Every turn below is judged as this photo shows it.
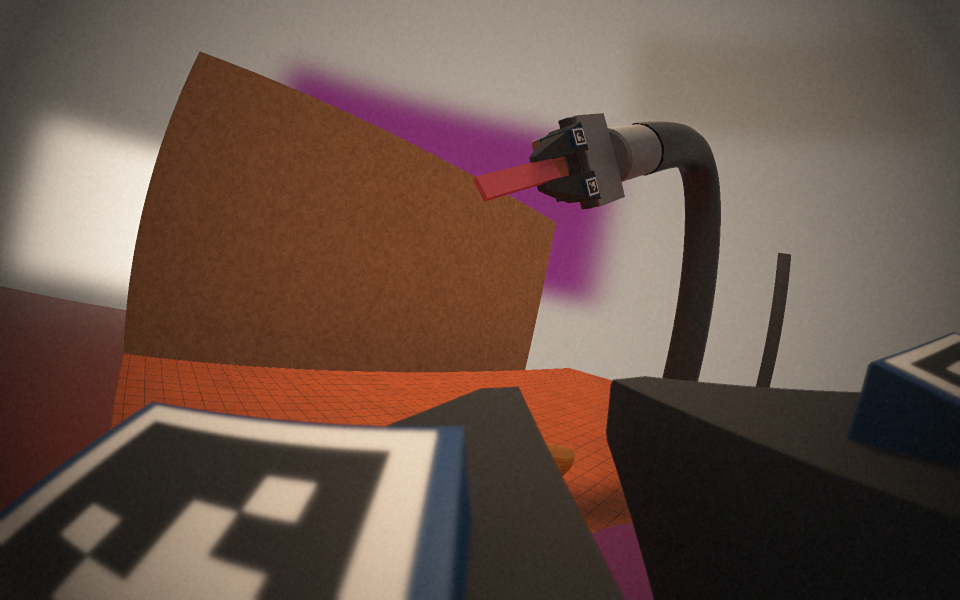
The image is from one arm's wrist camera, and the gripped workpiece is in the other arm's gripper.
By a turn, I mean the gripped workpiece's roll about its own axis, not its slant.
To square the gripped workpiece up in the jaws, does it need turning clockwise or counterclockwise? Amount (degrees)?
Clockwise, 19 deg
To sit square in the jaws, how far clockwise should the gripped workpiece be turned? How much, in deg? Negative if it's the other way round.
19
